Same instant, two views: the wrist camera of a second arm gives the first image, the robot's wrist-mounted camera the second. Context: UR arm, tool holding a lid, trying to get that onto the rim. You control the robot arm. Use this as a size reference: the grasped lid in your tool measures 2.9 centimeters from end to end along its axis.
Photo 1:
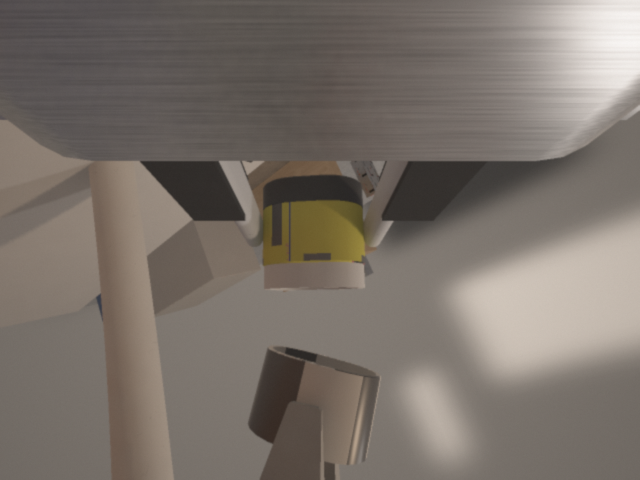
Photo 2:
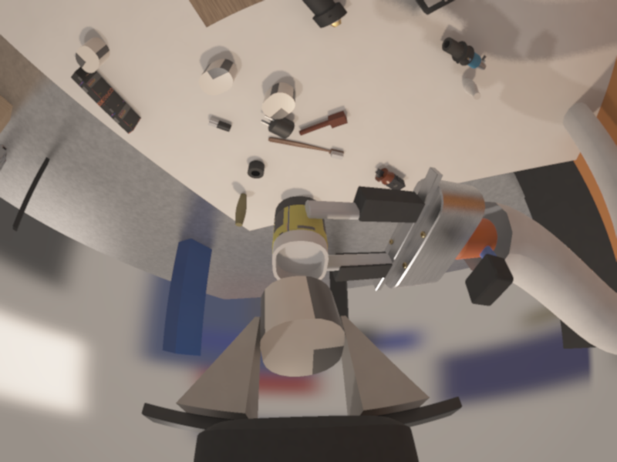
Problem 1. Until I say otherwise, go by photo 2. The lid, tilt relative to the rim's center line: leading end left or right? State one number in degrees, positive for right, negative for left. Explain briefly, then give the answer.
Leading end at [296, 309]
20 mm back along its center line: [300, 337]
If it were straight, that would be at [297, 342]
The difference has a component of 3.7 px right
At about 2.01 px/mm, that's 3.7 / 2.01 = 1.8 mm
Its rear end leans asin(1.8 / 20) = 5° that way, so its leading end points left
Final answer: -5

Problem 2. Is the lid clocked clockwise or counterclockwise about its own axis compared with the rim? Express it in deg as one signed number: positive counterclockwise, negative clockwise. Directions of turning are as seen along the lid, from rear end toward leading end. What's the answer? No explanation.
1

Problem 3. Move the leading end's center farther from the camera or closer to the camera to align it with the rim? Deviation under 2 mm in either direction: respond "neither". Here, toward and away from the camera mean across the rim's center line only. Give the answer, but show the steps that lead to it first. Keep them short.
Photo 2: leading end at [296, 309], rim at [300, 265]
Photo 1: leading end at [323, 359], rim at [314, 288]
Let g be the gap along the axis, d the offset away from photo 2's camera, and s the offset to the right in photo 2
s ≈ -2.5 mm
In photo 2 it looks 24.1 mm out along the axis: 0.76 g + 0.65 d + 0.01 s = 24.1
In photo 1 it looks 3.3 mm across the axis (right is positive): 0.99 d - 0.15 s = 3.3
Solving: g = 29.2 mm, d = 3.0 mm
Final answer: Closer

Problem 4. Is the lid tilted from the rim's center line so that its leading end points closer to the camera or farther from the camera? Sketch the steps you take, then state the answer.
Leading end at [296, 309]
20 mm back along its center line: [300, 337]
If it were straight, that would be at [297, 342]
The difference has a component of 3.7 px closer to the camera
At about 0.78 px/mm, that's 3.7 / 0.78 = 4.7 mm
Its rear end leans asin(4.7 / 20) = 14° that way, so its leading end points farther from the camera
Final answer: Farther
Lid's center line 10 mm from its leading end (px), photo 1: [318, 385]
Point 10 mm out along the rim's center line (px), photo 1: [314, 312]
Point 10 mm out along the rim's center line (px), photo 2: [300, 278]
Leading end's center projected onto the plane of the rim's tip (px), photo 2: [296, 269]
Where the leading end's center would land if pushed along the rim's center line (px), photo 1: [322, 288]

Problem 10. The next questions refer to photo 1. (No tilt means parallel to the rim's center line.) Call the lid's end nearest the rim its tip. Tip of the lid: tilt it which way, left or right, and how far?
15° to the left

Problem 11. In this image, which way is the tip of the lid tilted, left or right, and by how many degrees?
Right, 15 degrees
